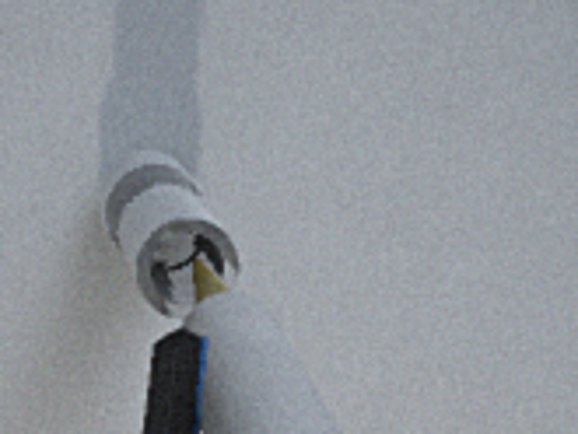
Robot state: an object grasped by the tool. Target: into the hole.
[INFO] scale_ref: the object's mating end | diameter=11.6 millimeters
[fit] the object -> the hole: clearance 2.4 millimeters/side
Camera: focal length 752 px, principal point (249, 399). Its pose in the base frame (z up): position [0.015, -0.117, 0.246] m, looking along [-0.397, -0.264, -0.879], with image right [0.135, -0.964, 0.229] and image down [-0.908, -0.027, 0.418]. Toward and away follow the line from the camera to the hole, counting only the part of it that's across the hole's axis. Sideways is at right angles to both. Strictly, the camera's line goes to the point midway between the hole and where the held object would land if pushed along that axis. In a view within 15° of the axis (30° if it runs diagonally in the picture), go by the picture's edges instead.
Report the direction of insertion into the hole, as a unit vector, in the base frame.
[0.00, 0.00, -1.00]
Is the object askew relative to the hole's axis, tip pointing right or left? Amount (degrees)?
right, 4°
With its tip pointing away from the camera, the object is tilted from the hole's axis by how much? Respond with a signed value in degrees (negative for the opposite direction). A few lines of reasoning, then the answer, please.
If it were straight, the object would be seen about 18° from end-on
It's seen about 20° from end-on
Its back end leans 20 - 18 = 2° away from the camera, so its tip points toward the camera
Final answer: -2
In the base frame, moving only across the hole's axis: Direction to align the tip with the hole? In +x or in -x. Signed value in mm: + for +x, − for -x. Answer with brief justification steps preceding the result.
Move right ≈ -2.7 mm, along [0.60, -0.80, 0.00]
Move away from the camera ≈ 0.5 mm, along [-0.80, -0.60, 0.00]
x: -2.7 × 0.6 + 0.5 × -0.8 = -2.0 mm
Final answer: -2.0
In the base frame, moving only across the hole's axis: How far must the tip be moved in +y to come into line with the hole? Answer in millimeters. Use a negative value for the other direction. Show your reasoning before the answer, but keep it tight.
Move right ≈ -2.7 mm, along [0.60, -0.80, 0.00]
Move away from the camera ≈ 0.5 mm, along [-0.80, -0.60, 0.00]
y: -2.7 × -0.8 + 0.5 × -0.6 = 1.9 mm
Final answer: +1.9
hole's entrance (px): (188, 270)
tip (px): (198, 262)
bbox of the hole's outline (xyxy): [151, 233, 224, 306]
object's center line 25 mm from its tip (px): (215, 305)
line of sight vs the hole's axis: 18°
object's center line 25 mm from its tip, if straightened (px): (220, 297)
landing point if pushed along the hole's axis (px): (197, 262)
